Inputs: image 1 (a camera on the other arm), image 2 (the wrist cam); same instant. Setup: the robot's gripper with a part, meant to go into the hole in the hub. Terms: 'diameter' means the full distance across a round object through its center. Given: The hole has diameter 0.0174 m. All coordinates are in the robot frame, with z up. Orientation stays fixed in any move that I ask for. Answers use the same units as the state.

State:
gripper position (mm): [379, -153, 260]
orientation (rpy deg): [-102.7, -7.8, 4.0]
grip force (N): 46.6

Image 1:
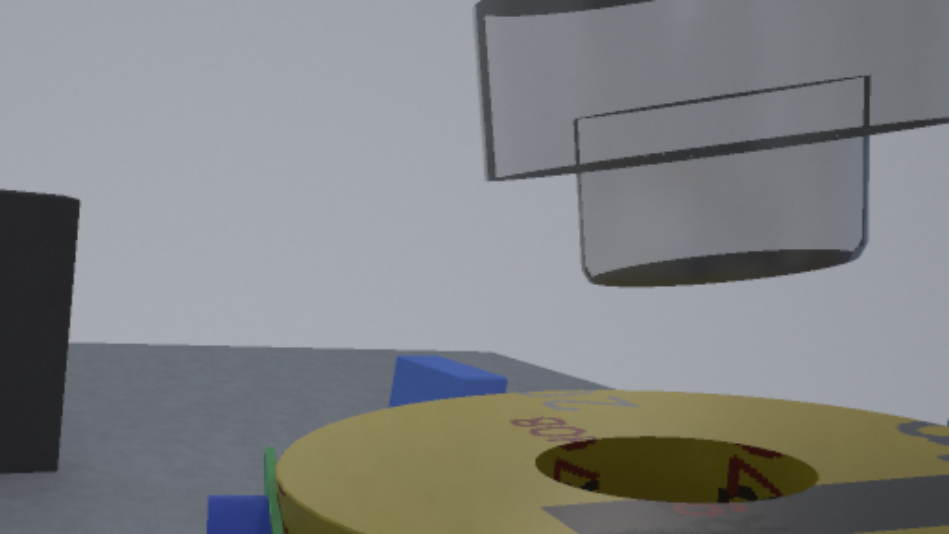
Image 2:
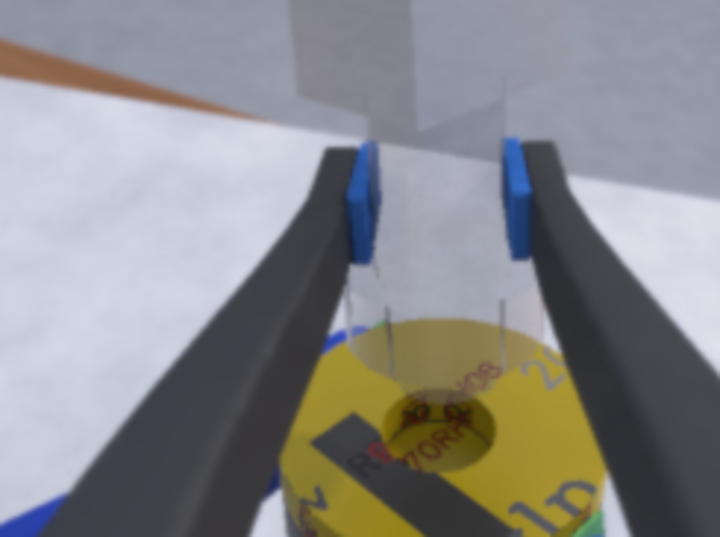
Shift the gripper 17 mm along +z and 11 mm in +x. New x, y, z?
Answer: [390, -153, 277]
